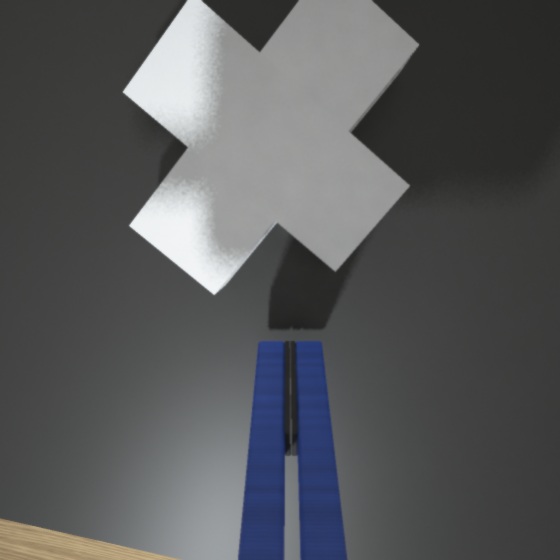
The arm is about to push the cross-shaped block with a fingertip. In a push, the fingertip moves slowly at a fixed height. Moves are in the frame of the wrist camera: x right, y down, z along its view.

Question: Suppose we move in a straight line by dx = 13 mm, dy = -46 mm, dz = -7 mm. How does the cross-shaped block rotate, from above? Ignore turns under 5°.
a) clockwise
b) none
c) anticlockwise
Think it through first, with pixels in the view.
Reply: The push goes from (290, 352) to (334, 196).
In the view, it goes mostly up.
The center of mass is at (269, 147).
The push's line passes right of the center of mass.
Pushing up, right of the center of mass, turns it counterclockwise.
Answer: c

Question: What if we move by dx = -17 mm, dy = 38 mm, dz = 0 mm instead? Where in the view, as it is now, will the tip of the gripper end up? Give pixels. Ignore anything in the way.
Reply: (235, 476)

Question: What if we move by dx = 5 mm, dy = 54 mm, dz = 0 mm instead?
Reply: (307, 529)
